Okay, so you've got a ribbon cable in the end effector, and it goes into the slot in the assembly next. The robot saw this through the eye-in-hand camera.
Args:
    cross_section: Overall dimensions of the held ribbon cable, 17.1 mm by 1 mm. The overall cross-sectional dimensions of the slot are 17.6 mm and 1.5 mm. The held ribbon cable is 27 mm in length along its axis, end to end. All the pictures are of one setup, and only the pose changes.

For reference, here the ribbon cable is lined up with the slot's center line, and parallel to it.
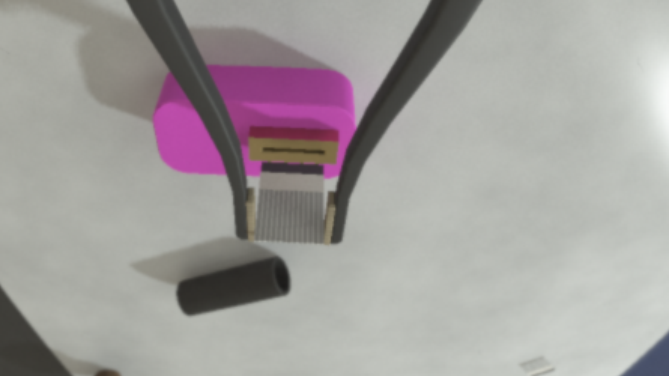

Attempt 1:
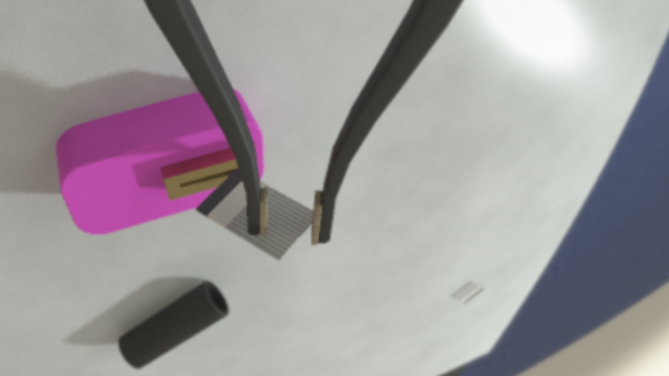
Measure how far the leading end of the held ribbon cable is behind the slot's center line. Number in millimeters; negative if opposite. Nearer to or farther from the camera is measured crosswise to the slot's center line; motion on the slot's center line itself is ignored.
-3

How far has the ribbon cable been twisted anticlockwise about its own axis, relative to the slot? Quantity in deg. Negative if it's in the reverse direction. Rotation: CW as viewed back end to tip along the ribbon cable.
1

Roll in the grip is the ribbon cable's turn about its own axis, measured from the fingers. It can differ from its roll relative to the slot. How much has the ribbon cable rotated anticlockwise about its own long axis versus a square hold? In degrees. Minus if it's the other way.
3

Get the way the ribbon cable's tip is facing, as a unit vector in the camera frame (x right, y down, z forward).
[-0.80, -0.46, 0.38]

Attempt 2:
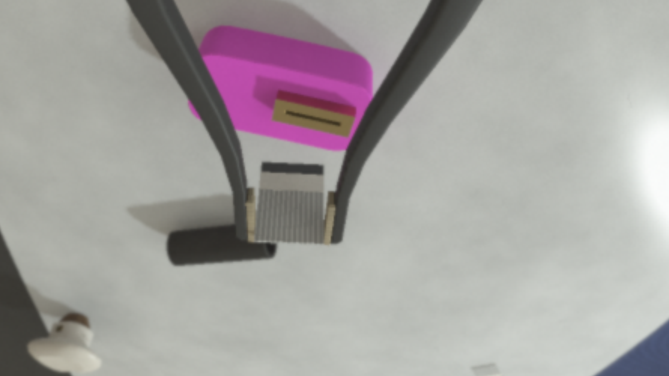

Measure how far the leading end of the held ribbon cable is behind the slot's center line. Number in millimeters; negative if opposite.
-4

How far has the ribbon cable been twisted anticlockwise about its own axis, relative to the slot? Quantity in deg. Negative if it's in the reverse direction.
9

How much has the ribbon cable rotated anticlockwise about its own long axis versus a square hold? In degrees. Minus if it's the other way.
0

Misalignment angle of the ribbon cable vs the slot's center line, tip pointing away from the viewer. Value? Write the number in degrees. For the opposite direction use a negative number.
0

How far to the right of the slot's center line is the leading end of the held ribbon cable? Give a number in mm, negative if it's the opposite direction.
-4

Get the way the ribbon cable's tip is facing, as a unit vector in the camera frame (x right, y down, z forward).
[0.06, -0.78, 0.62]

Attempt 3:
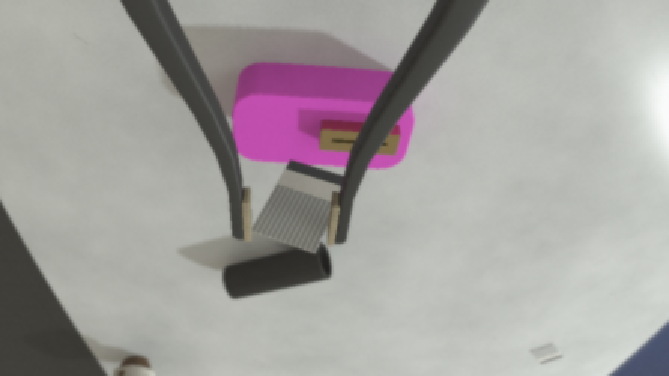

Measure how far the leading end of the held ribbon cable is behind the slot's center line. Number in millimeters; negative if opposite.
-11

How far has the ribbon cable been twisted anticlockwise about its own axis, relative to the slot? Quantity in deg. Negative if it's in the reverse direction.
1

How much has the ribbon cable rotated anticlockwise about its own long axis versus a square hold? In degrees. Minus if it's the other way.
0

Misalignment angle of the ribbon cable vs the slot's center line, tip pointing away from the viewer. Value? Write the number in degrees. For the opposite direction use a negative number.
3

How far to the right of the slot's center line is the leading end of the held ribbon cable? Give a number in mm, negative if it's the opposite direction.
-12

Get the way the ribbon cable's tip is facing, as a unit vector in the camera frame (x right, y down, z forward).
[0.39, -0.71, 0.59]
